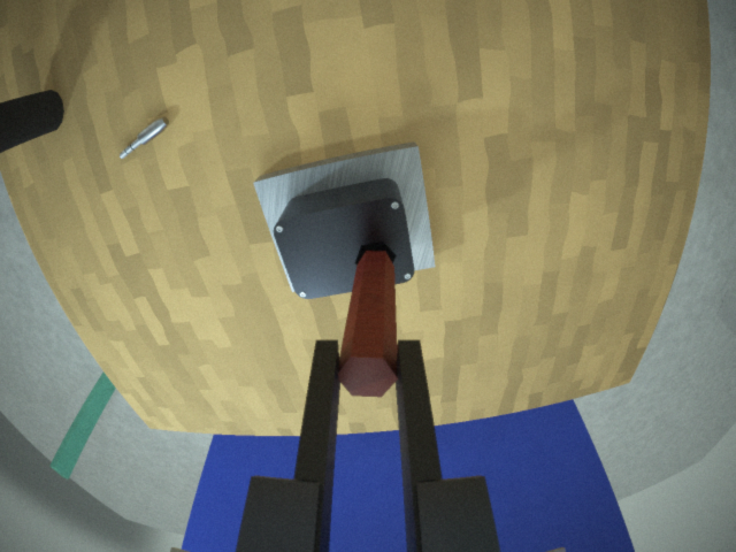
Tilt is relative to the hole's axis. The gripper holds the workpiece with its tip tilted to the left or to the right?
The tip is tilted to the right.
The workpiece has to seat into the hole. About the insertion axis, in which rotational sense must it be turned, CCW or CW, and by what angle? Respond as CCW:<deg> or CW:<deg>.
CCW:11.6
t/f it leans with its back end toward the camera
true
